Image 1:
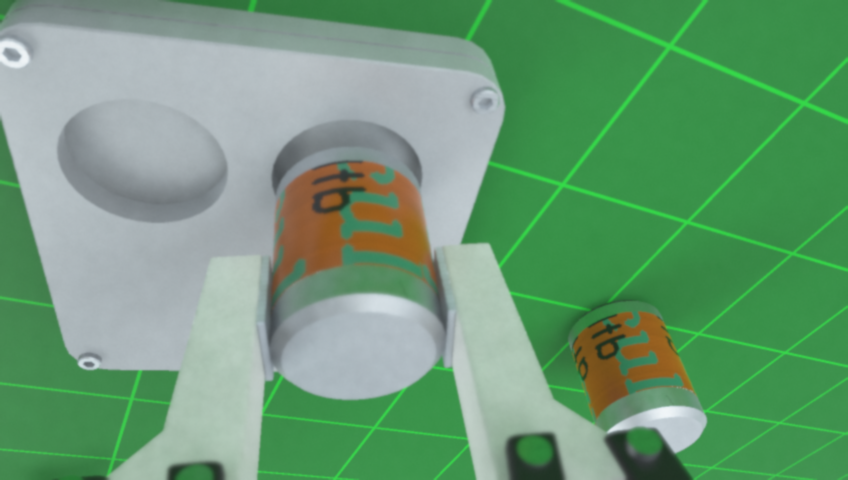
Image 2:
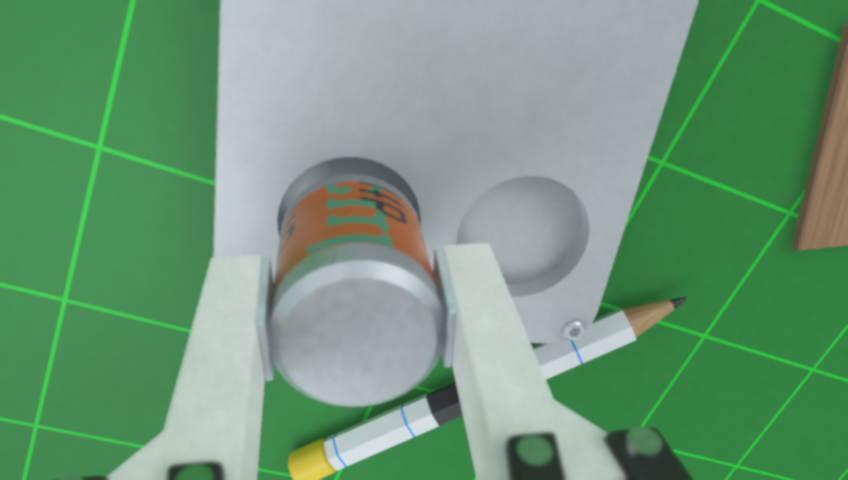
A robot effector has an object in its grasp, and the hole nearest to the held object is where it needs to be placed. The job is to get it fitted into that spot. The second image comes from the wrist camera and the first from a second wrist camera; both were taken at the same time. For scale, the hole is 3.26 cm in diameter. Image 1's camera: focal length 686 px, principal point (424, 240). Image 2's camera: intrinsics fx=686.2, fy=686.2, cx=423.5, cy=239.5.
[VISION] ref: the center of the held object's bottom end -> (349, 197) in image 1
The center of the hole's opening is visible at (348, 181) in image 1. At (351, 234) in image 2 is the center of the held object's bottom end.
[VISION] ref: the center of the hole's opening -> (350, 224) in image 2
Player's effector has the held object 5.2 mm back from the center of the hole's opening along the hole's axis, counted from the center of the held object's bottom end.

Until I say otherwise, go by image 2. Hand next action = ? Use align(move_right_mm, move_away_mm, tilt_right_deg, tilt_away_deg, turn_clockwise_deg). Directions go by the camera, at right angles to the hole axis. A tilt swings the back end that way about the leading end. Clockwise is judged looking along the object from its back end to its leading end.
align(0.0, 0.0, 0, 0, 0)
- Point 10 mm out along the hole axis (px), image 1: (350, 212)
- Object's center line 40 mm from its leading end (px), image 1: (359, 355)
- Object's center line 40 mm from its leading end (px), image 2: (358, 342)
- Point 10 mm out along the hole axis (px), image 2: (351, 244)
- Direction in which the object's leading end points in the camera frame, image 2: [-0.13, -0.46, 0.88]
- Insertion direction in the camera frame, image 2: [-0.13, -0.46, 0.88]
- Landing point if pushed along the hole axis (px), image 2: (350, 224)
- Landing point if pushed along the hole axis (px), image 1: (347, 180)
